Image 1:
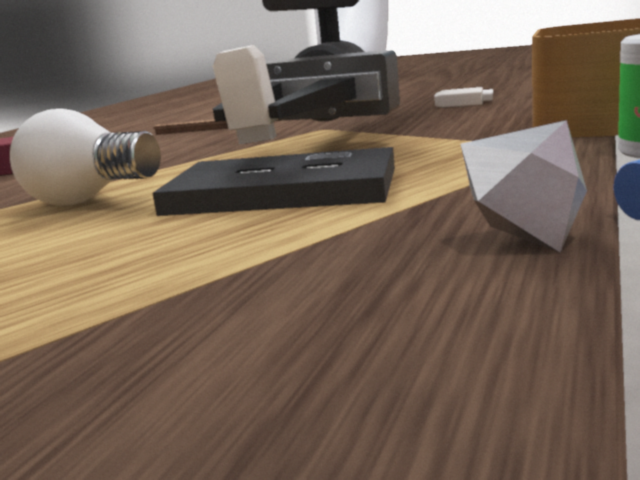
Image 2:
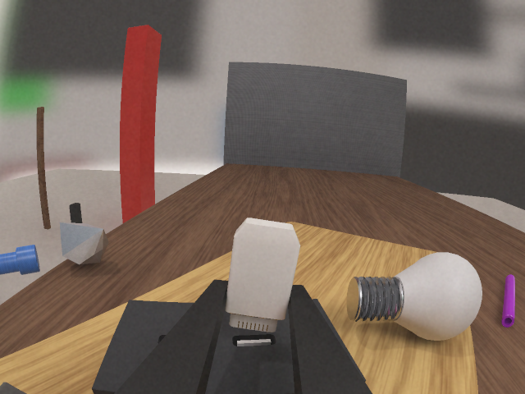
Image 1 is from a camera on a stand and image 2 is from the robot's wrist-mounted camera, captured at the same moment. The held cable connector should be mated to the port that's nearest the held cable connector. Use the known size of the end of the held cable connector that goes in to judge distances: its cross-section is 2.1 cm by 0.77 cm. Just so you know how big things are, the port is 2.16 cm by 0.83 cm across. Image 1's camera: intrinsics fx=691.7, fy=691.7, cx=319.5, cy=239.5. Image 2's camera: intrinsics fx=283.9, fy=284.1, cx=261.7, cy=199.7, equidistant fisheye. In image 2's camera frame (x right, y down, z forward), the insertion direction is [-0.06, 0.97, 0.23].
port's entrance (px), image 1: (255, 170)
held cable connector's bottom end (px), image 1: (257, 140)
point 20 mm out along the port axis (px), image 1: (249, 133)
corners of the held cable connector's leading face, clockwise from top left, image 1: (237, 144), (243, 141), (278, 136), (272, 139)
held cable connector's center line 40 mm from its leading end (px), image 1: (239, 66)
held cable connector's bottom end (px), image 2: (252, 325)
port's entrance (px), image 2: (254, 340)
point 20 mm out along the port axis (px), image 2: (255, 308)
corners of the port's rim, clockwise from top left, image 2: (231, 335), (273, 333), (277, 344), (232, 346)
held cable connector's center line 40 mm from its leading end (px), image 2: (266, 244)
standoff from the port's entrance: 14.9 mm
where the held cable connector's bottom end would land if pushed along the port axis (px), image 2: (251, 348)
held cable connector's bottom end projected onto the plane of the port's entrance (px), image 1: (261, 167)
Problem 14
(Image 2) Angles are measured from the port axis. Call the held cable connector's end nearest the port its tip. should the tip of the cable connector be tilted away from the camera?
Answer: yes
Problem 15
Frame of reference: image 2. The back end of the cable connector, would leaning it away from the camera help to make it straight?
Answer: No
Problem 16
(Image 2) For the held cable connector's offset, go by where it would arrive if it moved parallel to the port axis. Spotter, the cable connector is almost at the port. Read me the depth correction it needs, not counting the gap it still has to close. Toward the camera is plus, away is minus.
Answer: -6.4 mm
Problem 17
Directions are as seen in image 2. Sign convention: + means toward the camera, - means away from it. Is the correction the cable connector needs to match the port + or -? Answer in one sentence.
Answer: The correction is -.
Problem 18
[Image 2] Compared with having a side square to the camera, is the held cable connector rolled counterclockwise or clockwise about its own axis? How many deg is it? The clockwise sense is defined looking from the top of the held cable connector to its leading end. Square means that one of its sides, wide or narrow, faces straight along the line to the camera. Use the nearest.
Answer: counterclockwise, 3°
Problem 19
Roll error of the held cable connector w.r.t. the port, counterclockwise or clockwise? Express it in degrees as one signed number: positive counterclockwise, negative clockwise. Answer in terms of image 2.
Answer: -10
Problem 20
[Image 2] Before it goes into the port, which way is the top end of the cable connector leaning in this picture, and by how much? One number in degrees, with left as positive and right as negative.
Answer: -5°
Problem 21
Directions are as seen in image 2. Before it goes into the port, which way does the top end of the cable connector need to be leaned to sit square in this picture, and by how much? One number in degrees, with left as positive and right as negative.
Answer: 5°
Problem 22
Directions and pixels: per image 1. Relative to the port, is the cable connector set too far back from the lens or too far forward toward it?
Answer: Too far back from the lens, 5.4 mm.
